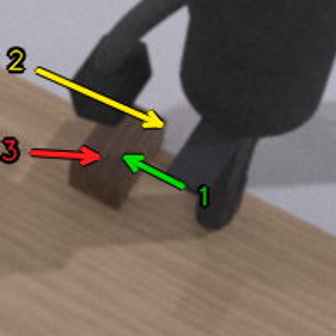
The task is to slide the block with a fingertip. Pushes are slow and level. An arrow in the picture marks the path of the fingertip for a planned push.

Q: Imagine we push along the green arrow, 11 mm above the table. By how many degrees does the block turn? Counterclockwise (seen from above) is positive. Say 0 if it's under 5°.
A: 0
